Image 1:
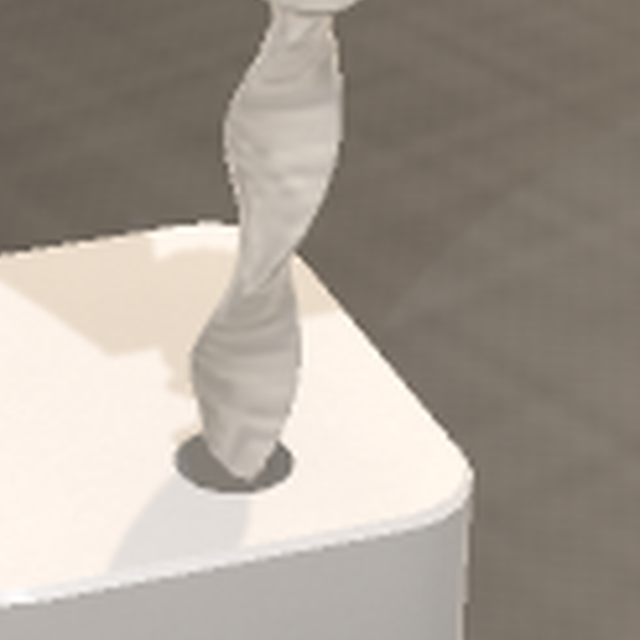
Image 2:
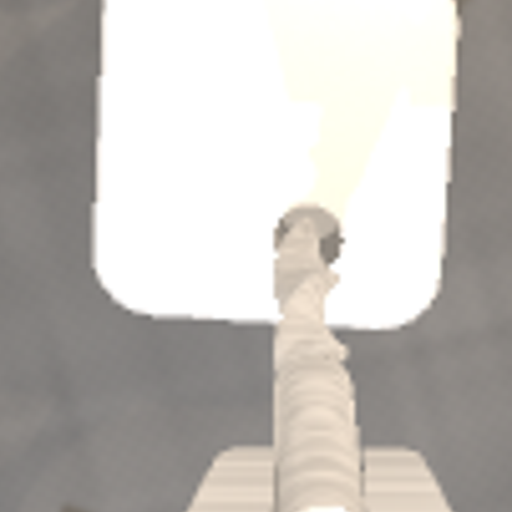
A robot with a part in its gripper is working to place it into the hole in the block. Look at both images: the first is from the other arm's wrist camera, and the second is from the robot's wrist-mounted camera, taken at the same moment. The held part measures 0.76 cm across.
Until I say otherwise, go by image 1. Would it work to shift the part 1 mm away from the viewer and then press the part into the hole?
Not yet. Tilt the part's back end 6° to the left and 5° away from the viewer, pivoting on its leading end. Then make that move, and push it straight in.
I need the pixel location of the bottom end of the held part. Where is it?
(231, 445)
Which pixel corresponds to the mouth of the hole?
(233, 460)
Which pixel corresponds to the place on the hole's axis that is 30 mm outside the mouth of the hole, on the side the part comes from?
(243, 70)
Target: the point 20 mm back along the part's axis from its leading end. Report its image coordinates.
(270, 205)
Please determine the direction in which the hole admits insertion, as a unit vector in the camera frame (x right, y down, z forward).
[0.03, 0.89, 0.45]
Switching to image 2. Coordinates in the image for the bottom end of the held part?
(304, 246)
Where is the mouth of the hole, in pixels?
(308, 239)
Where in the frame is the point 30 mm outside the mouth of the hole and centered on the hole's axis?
(298, 313)
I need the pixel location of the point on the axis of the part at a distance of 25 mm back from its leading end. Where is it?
(309, 337)
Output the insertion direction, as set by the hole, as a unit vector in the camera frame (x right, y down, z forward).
[0.03, -0.15, 0.99]
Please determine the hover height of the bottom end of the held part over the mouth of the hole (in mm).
2
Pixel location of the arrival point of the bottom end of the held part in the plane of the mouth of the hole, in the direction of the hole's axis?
(305, 243)
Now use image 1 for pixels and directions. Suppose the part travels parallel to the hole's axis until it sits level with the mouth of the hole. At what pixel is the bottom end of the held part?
(231, 465)
